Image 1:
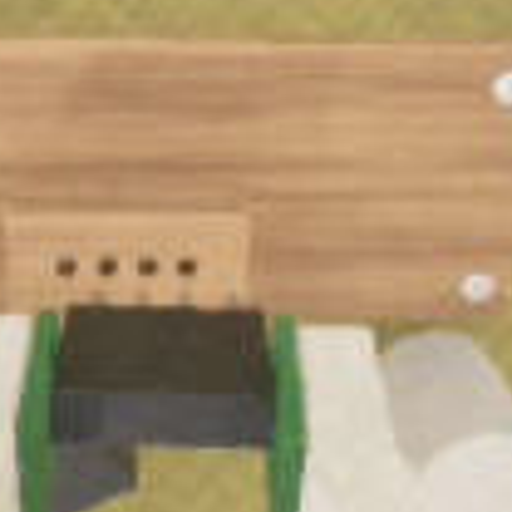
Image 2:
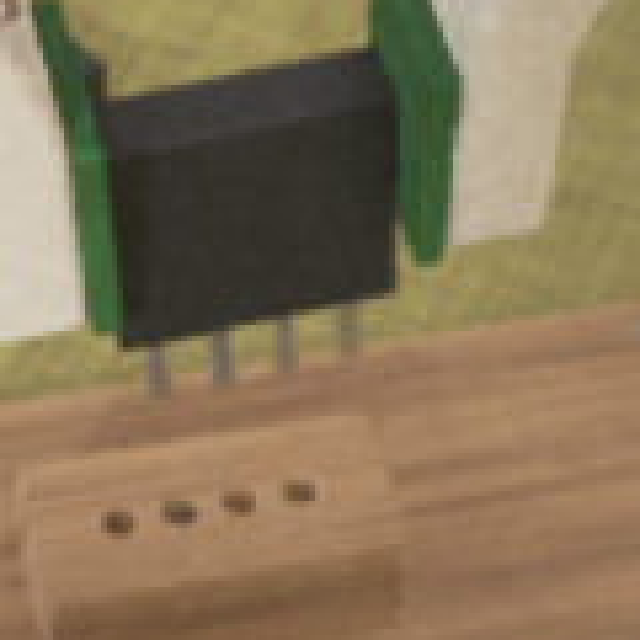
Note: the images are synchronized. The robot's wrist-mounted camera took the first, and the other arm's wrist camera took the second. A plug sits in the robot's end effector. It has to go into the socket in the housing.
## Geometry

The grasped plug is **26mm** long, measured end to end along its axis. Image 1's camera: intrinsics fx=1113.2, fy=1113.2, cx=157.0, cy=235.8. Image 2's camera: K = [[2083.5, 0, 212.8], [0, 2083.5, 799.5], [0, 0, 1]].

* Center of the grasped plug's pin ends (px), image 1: [165, 298]
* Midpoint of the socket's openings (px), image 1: [127, 268]
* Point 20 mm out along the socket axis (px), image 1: [132, 350]
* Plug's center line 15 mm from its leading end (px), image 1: [163, 364]
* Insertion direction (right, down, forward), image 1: [-0.05, -0.43, 0.90]
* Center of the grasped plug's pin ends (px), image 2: [254, 370]
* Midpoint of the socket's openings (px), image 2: [210, 504]
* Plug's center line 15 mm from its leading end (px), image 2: [244, 220]
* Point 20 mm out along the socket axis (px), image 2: [213, 325]
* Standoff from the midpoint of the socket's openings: 12 mm
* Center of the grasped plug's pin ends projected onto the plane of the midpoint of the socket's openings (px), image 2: [249, 476]
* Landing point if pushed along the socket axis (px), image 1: [159, 251]

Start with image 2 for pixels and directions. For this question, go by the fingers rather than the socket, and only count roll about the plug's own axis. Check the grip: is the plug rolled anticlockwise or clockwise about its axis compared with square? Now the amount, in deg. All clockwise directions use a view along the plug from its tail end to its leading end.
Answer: 0°

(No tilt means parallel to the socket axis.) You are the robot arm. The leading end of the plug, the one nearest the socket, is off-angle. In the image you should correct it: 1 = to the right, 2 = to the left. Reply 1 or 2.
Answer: 2

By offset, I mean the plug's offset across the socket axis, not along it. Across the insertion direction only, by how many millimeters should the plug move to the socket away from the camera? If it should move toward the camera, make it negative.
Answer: -3 mm

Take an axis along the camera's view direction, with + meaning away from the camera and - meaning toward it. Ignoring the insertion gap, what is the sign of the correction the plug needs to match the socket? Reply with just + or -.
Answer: -

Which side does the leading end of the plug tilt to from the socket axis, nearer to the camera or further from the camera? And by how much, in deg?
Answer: 0°

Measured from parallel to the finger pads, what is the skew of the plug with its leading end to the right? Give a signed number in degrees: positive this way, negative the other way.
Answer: 0

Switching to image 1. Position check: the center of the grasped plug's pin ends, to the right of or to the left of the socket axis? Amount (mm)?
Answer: Right, 4 mm

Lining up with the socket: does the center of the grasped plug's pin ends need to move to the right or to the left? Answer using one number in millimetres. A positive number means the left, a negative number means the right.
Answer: 4
